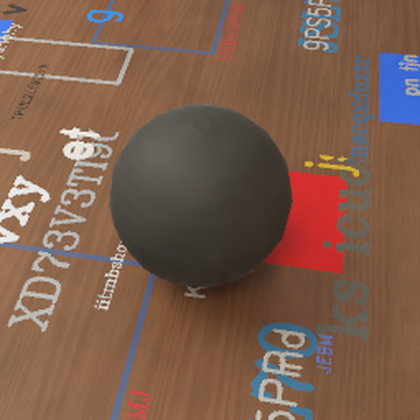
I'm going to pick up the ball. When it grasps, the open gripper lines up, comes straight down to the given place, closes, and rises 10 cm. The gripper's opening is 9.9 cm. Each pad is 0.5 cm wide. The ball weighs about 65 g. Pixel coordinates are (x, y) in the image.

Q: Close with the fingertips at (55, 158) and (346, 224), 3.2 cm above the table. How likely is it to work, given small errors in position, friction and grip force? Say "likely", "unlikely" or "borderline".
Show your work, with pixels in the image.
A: Way in: clear.
The fingers overlap it by 2.7 cm from their tips.
Width at the pads: 5.7 cm
Once gripped, the pads press on it about 10° from head-on.
Weight: about 65 g
Center of mass: (200, 196), 0.1 cm horizontally from the middle of where it's gripped
The pads can hold that.
Answer: likely
